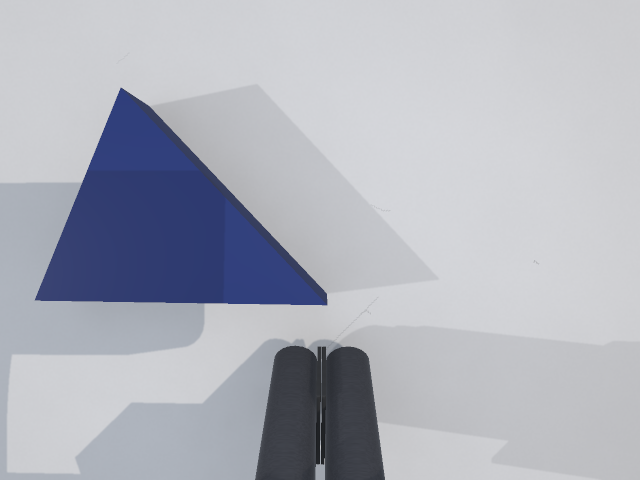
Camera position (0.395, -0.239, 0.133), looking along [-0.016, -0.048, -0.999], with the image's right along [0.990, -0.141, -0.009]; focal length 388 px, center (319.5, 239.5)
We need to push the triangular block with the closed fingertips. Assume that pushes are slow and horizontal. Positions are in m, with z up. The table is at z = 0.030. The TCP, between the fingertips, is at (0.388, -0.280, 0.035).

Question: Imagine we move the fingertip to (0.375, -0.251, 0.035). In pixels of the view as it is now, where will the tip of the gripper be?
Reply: (252, 277)

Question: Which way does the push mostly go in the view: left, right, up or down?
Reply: up

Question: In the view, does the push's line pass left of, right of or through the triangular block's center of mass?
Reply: Right of it

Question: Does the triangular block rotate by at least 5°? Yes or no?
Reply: Yes

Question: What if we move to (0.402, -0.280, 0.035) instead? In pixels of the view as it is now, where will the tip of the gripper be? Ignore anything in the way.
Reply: (374, 373)

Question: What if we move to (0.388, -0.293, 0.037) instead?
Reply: (328, 435)

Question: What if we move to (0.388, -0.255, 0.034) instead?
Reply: (307, 284)
